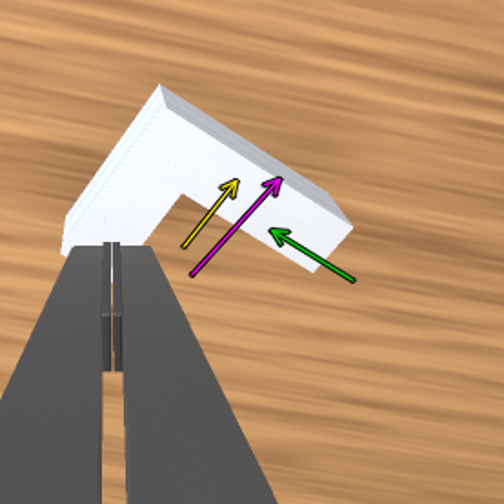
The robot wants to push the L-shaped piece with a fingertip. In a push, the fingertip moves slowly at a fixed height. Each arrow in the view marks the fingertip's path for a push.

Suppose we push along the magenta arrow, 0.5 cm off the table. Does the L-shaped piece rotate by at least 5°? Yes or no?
Yes
